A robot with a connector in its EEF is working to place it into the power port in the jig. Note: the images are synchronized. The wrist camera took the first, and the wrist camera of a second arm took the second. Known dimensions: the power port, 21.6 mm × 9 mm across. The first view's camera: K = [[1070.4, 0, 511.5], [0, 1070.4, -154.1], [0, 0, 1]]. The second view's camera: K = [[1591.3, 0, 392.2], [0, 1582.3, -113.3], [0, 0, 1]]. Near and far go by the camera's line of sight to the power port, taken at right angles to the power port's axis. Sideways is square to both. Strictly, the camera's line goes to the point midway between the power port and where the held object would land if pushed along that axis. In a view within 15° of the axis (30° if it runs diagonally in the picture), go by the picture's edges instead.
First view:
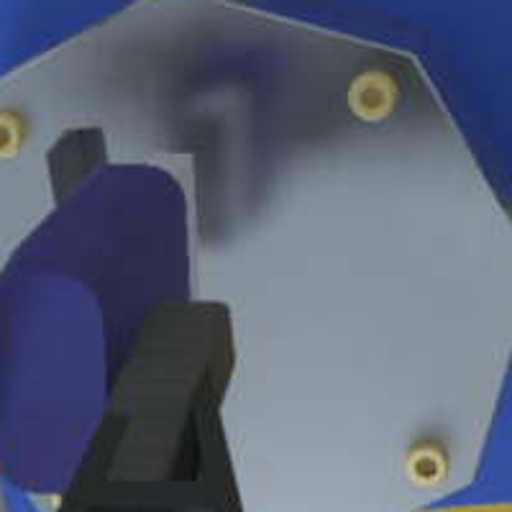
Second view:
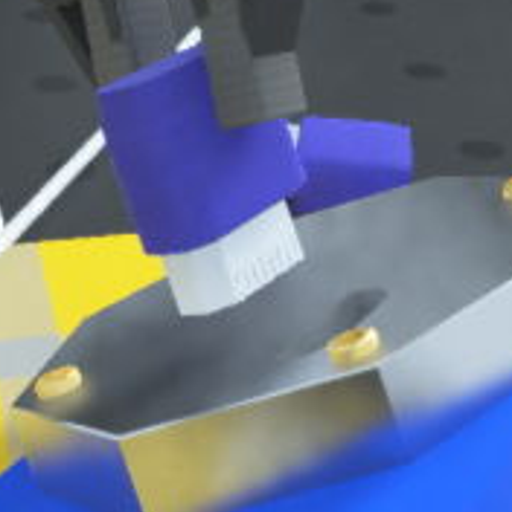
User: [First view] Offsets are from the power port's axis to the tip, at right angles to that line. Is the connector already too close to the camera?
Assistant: Yes

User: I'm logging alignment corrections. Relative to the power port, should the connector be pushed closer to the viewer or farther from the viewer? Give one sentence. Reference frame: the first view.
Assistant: It should be pushed farther from the viewer.

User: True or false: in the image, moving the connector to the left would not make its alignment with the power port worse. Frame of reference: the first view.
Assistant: True

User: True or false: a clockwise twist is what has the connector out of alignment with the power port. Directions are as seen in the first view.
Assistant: True
